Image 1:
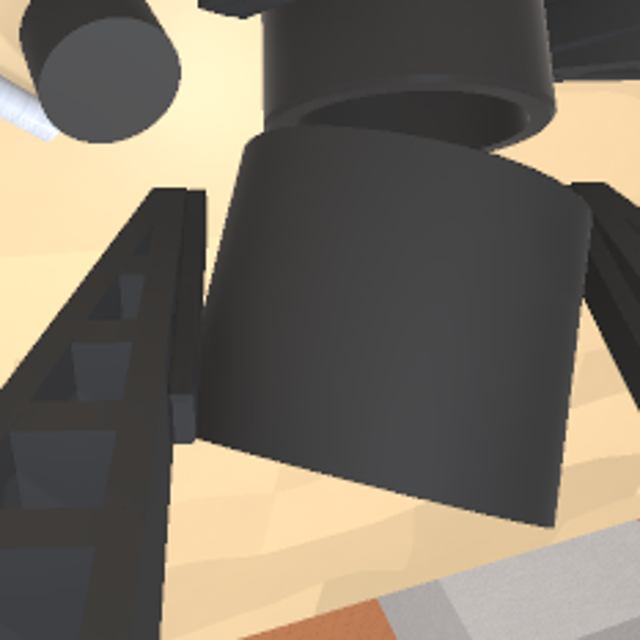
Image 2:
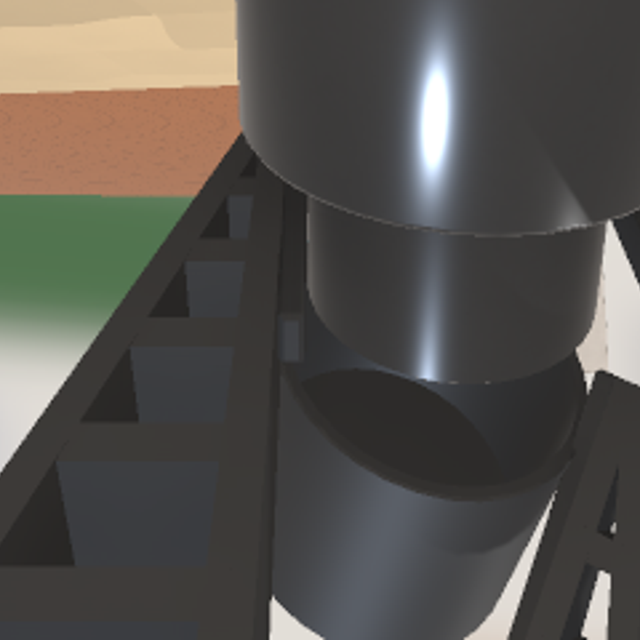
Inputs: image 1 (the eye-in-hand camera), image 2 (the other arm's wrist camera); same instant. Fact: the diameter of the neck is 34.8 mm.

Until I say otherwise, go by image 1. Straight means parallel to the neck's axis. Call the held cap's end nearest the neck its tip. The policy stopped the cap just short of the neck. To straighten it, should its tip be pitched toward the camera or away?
Its tip should be pitched toward the camera.
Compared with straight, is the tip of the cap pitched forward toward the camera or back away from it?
The tip is pitched back away from the camera.
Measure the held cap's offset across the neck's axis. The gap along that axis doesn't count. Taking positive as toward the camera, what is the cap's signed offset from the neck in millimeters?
+2.7 mm
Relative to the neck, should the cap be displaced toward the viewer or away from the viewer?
Away from the viewer
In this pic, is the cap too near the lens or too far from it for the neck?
Too near
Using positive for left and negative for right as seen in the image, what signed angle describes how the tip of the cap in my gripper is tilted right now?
-14°
